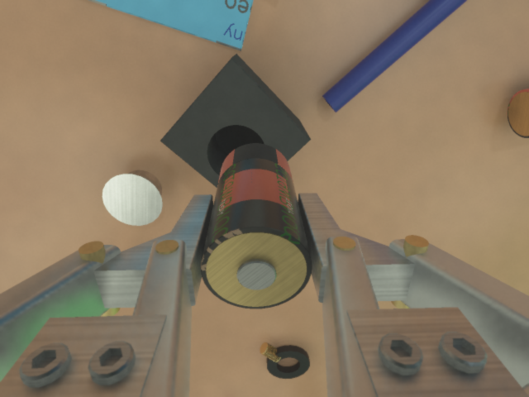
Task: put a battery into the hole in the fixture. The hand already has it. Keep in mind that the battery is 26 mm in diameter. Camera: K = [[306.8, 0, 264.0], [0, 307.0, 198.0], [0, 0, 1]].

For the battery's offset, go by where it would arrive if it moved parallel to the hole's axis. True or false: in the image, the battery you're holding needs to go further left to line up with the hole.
True
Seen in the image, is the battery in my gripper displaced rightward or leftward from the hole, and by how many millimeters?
Rightward, 8.3 mm
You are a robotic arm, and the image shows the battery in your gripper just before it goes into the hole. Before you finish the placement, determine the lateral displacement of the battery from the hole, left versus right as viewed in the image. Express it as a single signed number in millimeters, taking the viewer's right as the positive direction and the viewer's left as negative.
+8.3 mm
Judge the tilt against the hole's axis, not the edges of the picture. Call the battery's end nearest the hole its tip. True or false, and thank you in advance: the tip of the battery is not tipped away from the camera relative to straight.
True
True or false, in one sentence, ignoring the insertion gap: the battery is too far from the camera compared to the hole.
False, it is not too far from the camera.
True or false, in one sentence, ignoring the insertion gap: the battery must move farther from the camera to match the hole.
True, it must move farther from the camera.
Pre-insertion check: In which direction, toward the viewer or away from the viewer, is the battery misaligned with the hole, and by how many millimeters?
Toward the viewer, 2.8 mm
